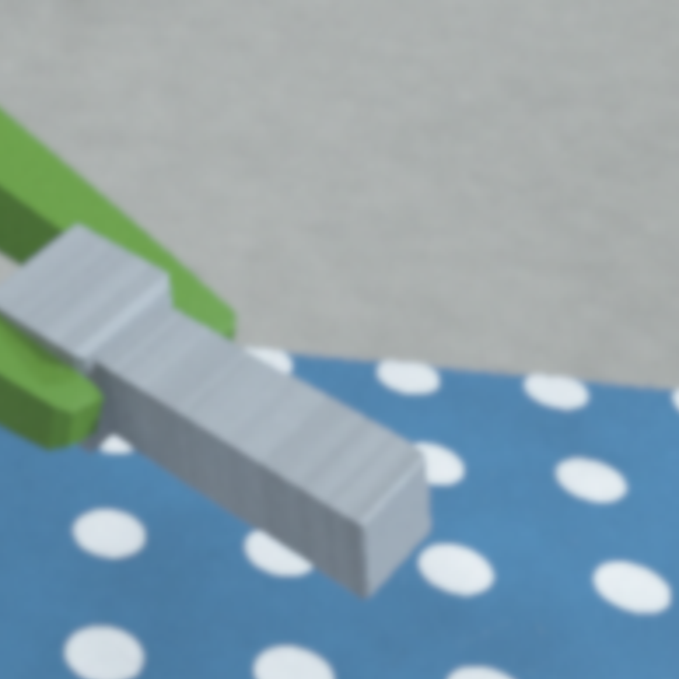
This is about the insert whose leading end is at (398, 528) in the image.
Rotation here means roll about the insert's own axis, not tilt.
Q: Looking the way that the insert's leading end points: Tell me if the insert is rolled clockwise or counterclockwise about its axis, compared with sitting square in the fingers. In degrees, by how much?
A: Clockwise, 17°
